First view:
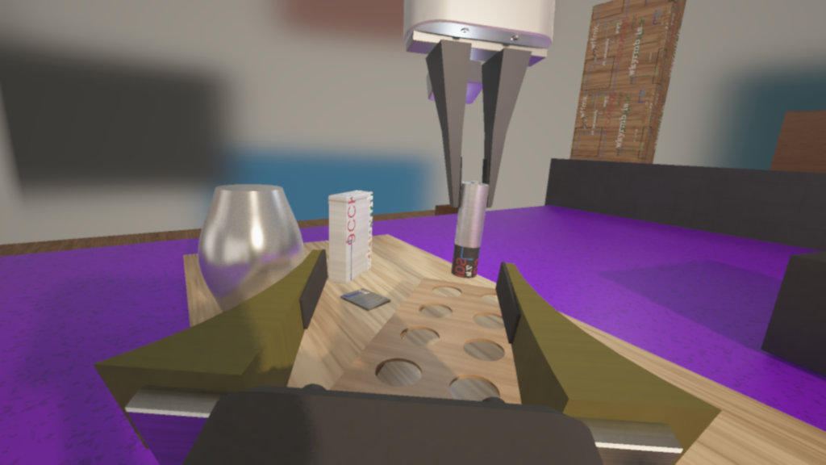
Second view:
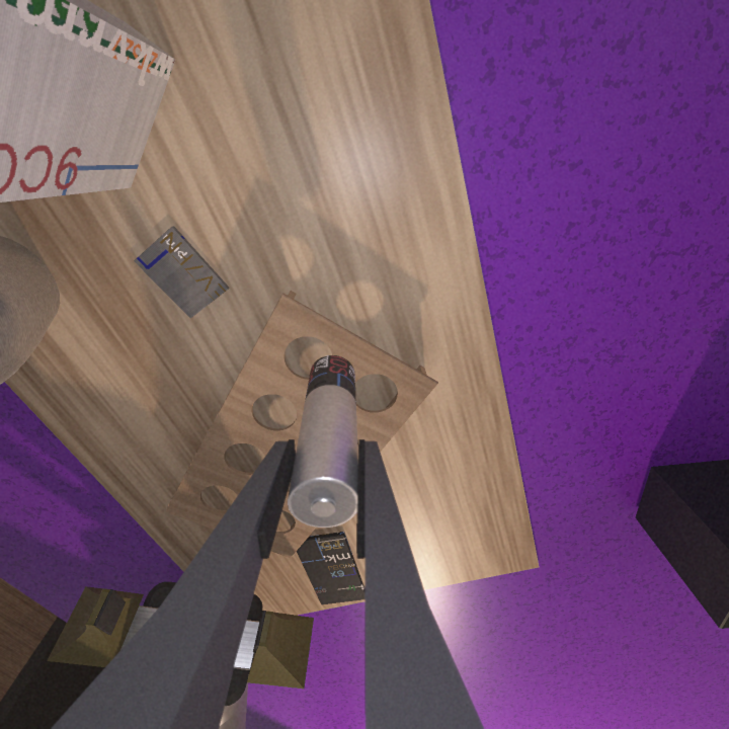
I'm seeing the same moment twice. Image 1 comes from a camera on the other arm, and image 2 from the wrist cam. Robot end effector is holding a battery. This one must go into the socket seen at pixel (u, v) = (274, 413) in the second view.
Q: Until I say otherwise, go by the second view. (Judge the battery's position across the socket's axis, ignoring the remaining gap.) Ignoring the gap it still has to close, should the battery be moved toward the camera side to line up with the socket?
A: No

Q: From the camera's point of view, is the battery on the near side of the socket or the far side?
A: The near side.

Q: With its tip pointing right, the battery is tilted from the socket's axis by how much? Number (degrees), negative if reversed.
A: -2
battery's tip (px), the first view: (463, 274)
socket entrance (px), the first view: (435, 310)
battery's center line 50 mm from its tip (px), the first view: (472, 205)
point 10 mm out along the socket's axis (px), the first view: (436, 295)
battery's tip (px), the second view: (332, 374)
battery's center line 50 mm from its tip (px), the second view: (326, 462)
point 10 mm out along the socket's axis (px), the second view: (269, 426)
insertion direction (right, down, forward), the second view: [0.00, -0.48, 0.88]
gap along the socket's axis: 12.6 mm
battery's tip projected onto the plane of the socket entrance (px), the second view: (334, 360)
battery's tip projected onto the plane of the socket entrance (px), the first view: (462, 290)
